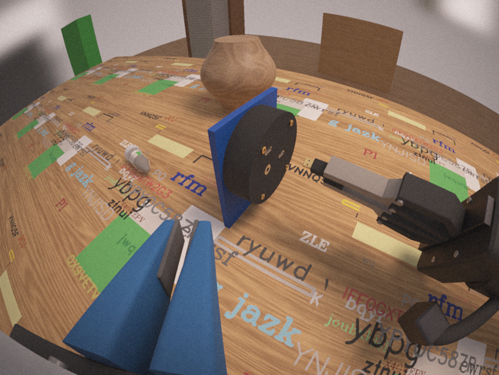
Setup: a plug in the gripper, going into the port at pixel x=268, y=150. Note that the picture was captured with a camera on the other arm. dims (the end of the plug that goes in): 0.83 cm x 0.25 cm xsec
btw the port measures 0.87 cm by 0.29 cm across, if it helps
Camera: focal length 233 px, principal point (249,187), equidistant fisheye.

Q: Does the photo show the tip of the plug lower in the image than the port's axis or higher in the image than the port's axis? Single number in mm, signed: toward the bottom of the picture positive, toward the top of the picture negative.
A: -2.1
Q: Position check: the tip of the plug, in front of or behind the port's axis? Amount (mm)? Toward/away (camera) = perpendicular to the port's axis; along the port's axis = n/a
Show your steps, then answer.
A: Tip at (304,161), port at (268,150)
Gap along the axis ≈ 25.8 mm
Pushed straight in, it lands at (274,150)
Its miss has a component of 6.0 px away from the viewer
Scale that way ≈ 0.48 px/mm
Offset = 6.0 / 0.48 = 12.5 mm
So: Behind, 12.5 mm
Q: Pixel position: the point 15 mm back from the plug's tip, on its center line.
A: (322,168)
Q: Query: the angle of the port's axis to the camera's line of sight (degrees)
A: 67 degrees
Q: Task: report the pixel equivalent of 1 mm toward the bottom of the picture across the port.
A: 1.3
